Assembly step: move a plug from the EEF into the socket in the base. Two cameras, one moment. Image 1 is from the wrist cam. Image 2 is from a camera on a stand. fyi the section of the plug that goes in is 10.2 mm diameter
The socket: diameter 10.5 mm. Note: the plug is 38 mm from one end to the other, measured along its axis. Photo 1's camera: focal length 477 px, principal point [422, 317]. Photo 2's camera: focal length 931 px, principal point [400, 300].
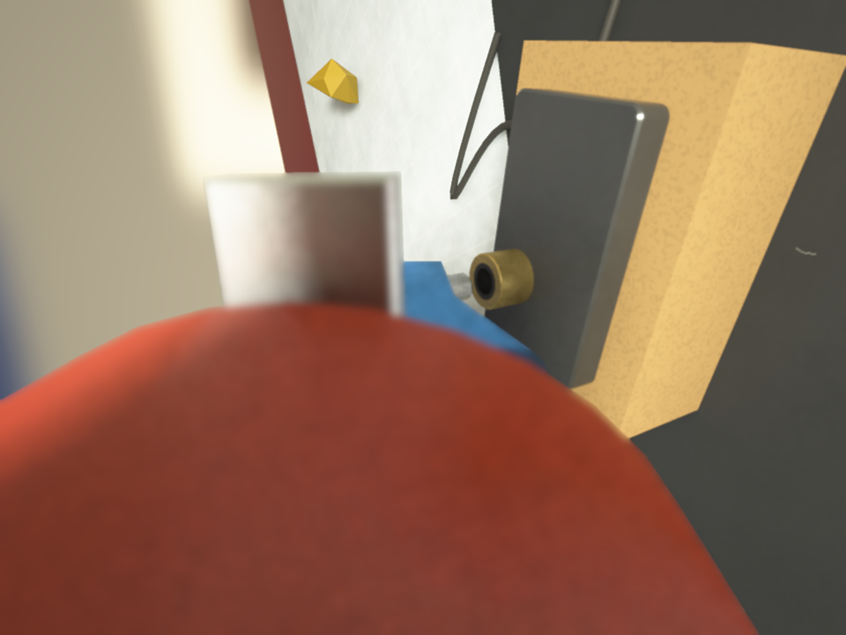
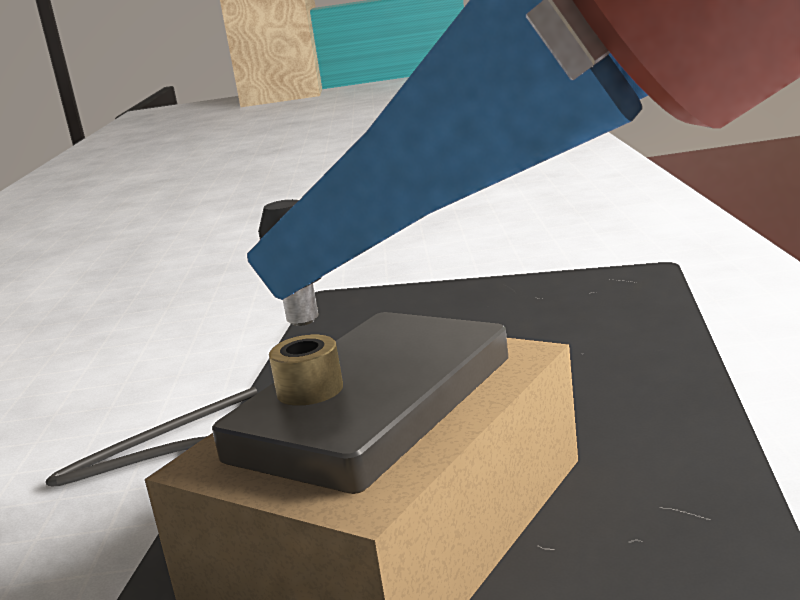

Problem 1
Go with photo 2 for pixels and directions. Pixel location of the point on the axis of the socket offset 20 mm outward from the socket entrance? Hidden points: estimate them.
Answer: [291, 288]

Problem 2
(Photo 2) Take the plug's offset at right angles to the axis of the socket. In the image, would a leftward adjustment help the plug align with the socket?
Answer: Yes

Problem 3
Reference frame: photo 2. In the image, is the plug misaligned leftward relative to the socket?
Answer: No

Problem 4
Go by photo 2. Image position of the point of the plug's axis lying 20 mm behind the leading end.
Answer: [292, 261]

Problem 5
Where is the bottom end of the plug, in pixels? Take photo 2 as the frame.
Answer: [303, 321]

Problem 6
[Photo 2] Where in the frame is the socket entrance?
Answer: [302, 347]

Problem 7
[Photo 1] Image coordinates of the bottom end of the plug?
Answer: [467, 285]

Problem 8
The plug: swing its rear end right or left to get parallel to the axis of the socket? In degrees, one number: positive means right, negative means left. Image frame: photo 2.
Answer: 0.0

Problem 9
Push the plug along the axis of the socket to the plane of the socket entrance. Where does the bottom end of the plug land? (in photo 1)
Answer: [487, 282]

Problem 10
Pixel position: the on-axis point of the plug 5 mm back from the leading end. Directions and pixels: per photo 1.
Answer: [455, 287]

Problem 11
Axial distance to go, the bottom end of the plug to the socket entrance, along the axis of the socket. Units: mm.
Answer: 9 mm

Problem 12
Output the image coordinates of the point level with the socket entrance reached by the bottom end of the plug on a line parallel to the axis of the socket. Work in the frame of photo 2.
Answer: [308, 347]

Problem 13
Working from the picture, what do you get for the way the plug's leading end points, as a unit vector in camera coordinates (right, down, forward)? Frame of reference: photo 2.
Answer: [0.13, 0.93, 0.34]

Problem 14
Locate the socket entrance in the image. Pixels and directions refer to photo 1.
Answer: [484, 281]

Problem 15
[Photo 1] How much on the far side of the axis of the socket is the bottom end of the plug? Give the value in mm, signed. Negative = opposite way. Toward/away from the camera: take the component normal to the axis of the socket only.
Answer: -2

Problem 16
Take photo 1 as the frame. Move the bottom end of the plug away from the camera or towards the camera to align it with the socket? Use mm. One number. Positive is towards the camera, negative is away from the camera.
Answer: -2
